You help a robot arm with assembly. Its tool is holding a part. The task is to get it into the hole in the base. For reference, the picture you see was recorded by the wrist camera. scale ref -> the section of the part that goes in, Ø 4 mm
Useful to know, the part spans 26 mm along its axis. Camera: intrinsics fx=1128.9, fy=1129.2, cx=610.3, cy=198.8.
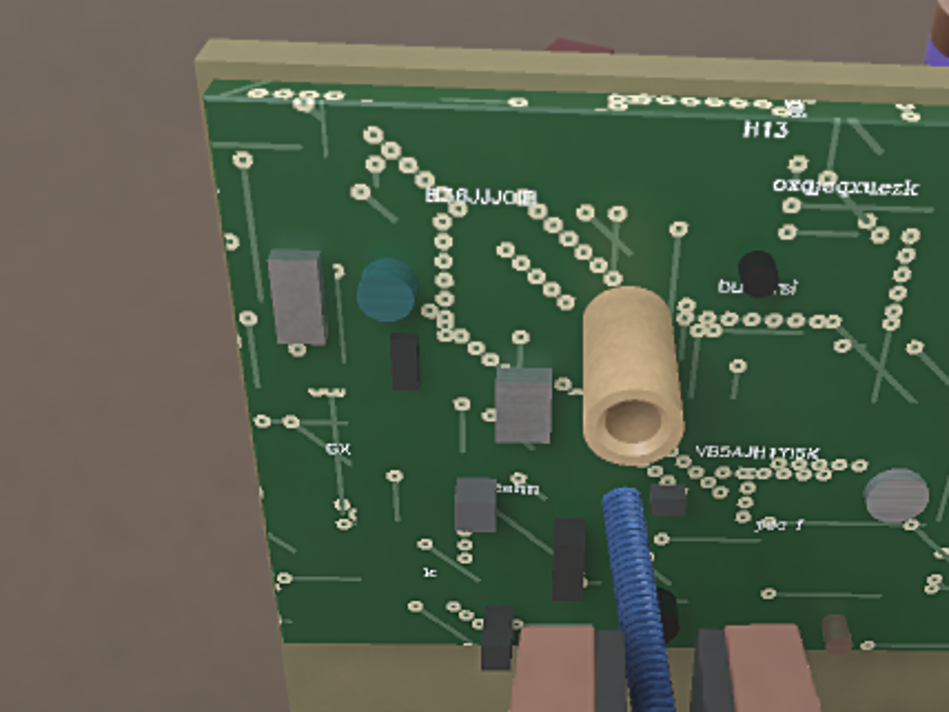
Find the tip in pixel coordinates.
(621,497)
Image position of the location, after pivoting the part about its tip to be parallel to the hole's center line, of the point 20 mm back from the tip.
(629,673)
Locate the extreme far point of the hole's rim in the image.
(634,449)
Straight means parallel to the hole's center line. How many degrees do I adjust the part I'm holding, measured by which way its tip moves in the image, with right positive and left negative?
5°
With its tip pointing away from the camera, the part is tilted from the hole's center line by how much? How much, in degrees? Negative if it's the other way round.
-12
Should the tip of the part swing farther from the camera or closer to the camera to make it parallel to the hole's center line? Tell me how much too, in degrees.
farther, 12°
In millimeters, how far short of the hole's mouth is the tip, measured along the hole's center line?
1.7 mm
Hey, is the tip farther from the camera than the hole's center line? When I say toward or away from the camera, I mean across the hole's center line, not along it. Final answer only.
yes
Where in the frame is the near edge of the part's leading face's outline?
(621,486)
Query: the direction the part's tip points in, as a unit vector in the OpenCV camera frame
[-0.12, -0.67, 0.73]
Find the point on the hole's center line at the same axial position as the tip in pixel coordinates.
(634,440)
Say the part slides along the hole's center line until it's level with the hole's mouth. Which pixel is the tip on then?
(620,485)
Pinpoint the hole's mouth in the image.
(633,428)
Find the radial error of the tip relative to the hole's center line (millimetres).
7.6 mm
